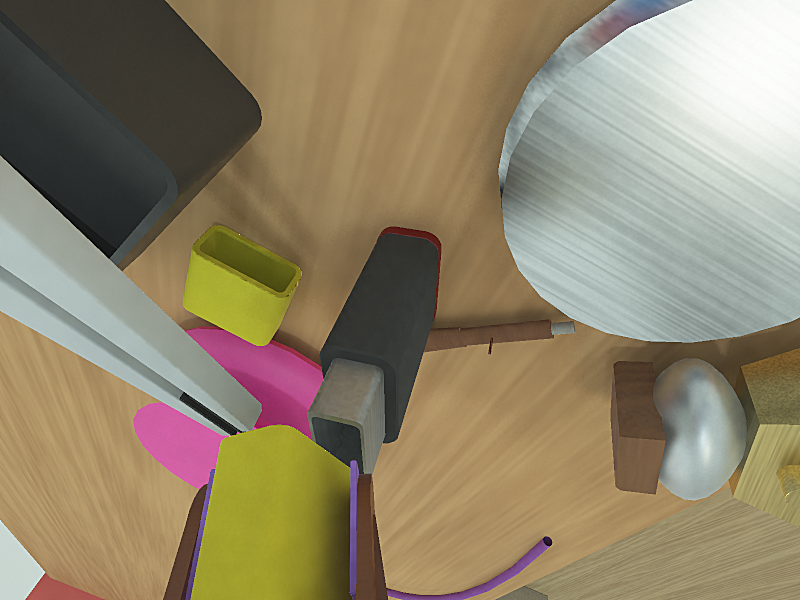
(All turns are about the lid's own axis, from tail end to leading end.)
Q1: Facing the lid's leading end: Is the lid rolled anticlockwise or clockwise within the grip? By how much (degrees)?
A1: 22° clockwise

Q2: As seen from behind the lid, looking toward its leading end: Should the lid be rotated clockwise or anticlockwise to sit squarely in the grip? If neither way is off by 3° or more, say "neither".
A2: clockwise

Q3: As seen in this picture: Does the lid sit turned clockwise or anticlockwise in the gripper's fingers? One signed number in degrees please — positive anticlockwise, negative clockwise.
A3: 22
